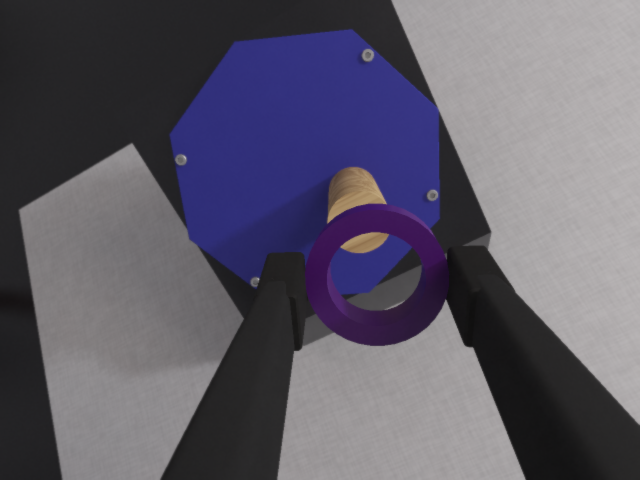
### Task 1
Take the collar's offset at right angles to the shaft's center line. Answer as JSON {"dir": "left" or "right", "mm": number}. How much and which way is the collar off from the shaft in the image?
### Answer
{"dir": "right", "mm": 2}
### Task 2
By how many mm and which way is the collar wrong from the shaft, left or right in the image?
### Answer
2 mm right
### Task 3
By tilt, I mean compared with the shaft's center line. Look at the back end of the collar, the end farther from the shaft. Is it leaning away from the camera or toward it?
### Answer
Toward it
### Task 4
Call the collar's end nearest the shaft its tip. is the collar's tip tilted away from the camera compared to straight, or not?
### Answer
yes
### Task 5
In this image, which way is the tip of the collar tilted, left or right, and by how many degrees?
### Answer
Right, 4 degrees
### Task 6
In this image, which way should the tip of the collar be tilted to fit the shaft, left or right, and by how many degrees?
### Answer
Left, 4 degrees
